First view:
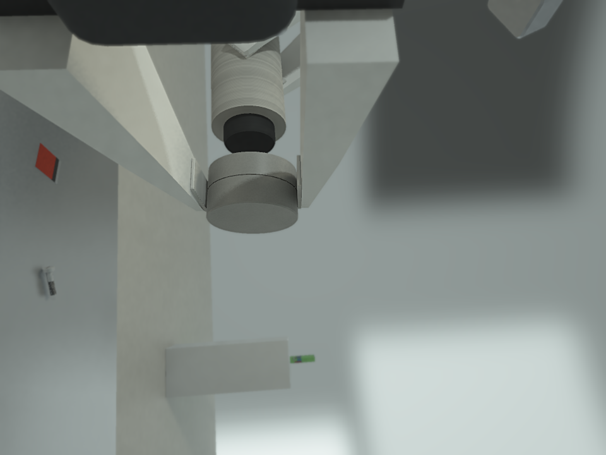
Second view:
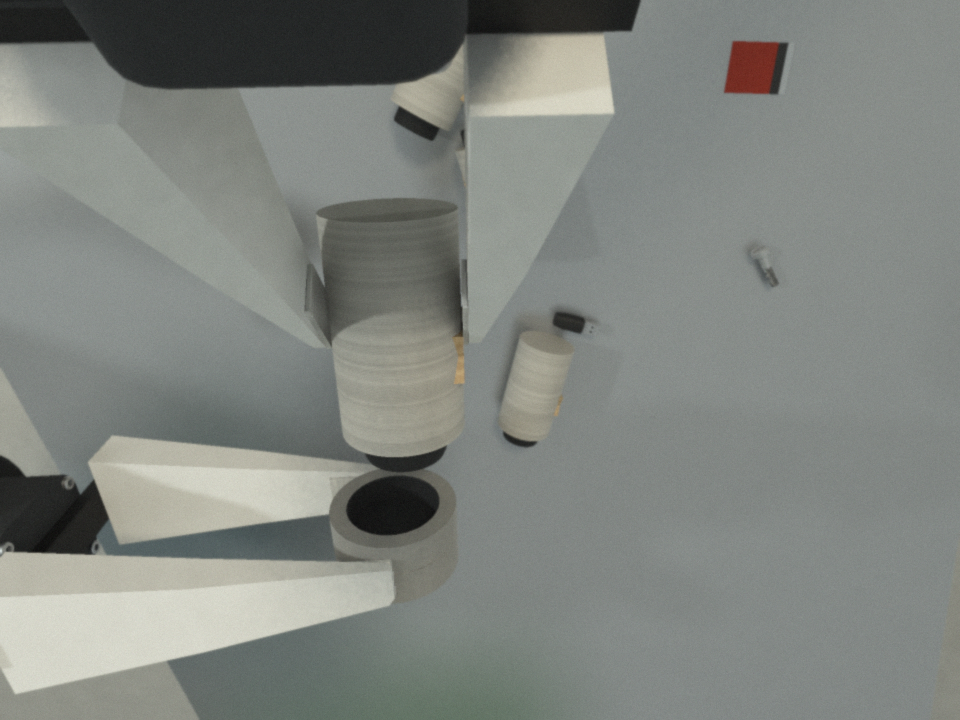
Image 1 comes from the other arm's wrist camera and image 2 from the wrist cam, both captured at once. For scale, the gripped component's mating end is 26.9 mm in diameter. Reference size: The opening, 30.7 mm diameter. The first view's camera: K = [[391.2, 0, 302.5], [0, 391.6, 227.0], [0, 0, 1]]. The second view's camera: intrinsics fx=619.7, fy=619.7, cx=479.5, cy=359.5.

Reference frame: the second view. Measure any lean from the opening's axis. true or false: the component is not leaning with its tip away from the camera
true
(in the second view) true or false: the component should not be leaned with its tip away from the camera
false
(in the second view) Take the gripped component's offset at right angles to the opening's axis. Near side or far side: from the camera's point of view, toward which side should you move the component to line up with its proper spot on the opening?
Near side
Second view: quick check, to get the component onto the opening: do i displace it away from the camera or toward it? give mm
toward the camera, 1.5 mm
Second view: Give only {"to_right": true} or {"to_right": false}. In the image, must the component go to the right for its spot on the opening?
{"to_right": false}
